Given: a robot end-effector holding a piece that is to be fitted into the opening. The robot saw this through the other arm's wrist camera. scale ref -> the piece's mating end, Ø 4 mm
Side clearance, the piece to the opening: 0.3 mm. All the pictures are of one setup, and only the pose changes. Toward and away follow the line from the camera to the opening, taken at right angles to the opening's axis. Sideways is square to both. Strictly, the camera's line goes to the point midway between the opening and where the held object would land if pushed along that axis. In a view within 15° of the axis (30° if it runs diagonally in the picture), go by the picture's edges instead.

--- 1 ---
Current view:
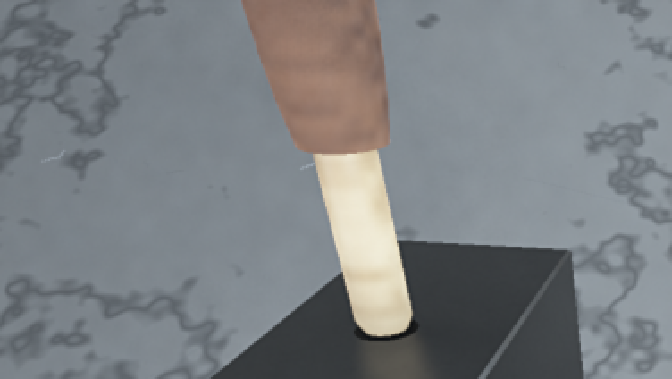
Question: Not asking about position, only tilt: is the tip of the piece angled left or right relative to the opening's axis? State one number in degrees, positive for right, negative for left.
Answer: 0.0
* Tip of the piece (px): [386, 326]
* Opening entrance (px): [386, 328]

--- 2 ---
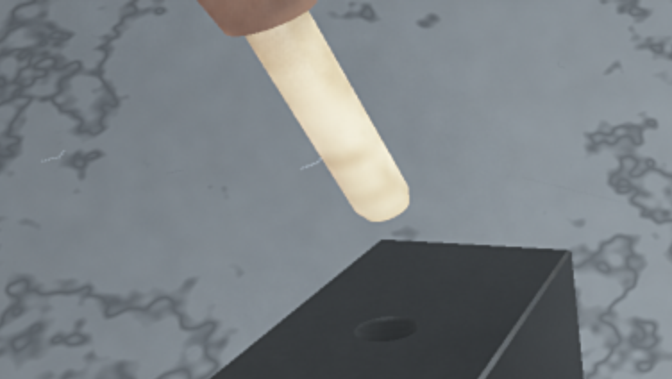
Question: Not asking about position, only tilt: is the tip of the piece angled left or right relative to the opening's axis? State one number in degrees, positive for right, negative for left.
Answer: +18.2
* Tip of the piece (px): [387, 209]
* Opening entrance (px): [386, 328]

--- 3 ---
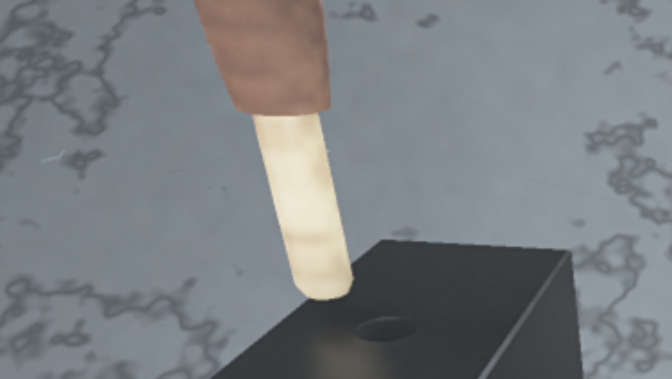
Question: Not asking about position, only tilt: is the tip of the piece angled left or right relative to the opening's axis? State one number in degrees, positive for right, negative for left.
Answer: -1.8
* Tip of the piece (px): [326, 291]
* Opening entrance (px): [386, 328]

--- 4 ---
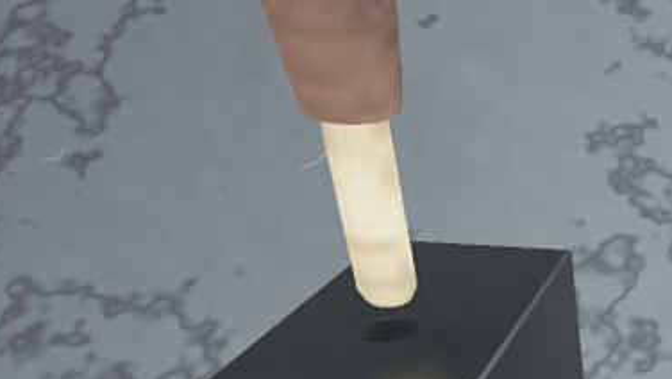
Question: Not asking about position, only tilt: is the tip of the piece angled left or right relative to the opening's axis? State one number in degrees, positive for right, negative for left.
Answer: -1.3
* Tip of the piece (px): [389, 296]
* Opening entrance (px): [386, 328]

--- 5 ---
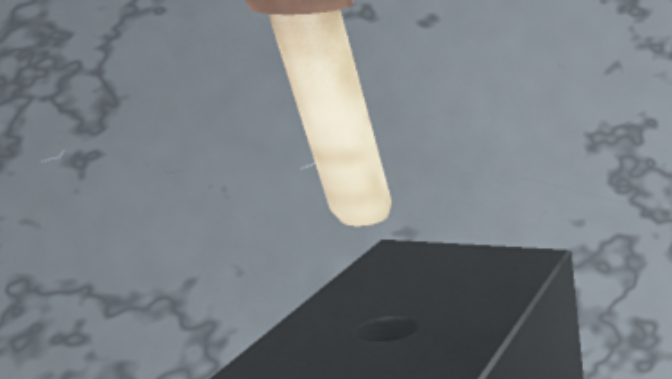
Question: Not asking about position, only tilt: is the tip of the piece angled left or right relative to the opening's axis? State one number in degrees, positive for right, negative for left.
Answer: +3.1
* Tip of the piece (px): [364, 216]
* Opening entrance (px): [386, 328]

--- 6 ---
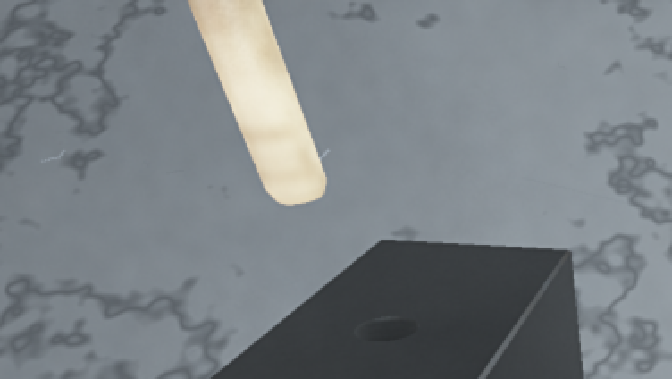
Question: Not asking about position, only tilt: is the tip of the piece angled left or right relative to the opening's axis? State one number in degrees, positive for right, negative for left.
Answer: +5.9
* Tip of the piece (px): [300, 196]
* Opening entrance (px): [386, 328]

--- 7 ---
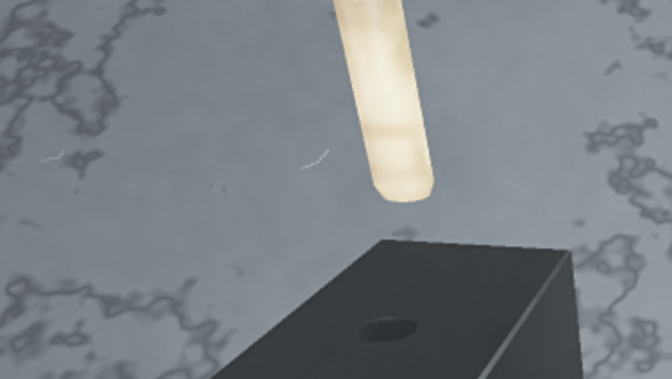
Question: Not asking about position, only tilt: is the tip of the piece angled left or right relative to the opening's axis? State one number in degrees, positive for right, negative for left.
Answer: 0.0
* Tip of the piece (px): [406, 195]
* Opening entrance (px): [386, 328]
